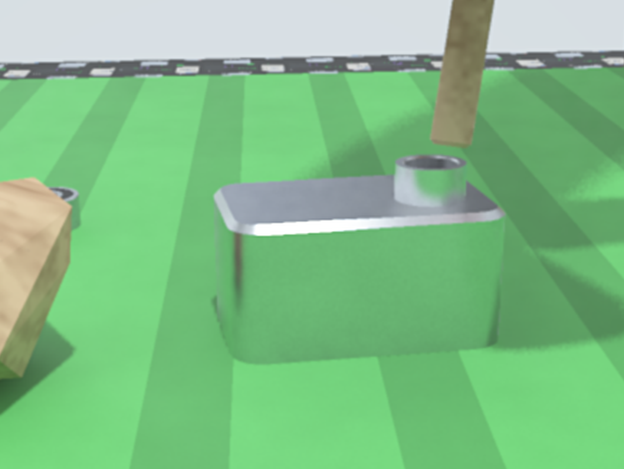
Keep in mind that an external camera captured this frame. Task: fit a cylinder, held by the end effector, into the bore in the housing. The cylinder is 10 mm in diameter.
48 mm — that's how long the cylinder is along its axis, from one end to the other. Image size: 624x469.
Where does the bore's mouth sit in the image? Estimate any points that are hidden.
(430, 162)
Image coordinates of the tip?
(450, 146)
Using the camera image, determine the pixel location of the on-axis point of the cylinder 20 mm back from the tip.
(463, 61)
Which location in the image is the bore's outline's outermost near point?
(430, 168)
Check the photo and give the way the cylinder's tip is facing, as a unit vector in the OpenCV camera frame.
[-0.13, 0.97, 0.18]
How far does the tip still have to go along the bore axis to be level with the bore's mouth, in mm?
3.6 mm
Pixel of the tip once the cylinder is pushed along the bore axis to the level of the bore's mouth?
(449, 160)
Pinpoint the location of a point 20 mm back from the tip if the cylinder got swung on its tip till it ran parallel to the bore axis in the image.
(453, 62)
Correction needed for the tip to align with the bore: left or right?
left
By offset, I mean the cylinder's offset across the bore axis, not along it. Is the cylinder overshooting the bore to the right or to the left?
right
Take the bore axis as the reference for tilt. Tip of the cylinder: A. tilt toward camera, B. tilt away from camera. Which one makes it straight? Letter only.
B
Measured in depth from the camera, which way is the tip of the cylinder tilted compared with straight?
Toward the camera
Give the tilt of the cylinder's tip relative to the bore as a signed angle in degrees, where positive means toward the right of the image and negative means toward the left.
-7°
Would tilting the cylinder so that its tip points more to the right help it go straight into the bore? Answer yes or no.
yes
